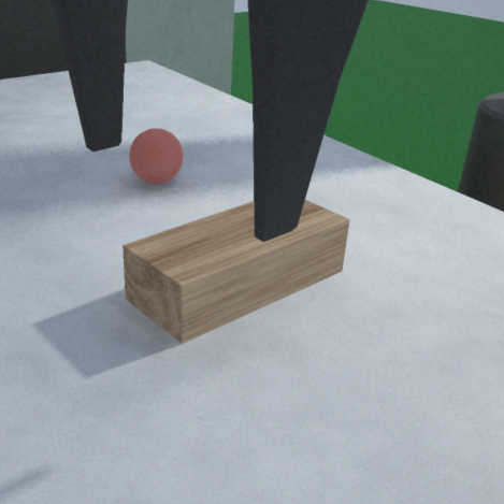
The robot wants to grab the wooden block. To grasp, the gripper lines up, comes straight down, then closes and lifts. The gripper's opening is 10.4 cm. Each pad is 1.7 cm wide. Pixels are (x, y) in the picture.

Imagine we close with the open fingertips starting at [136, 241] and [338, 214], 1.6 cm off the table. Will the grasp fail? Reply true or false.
true
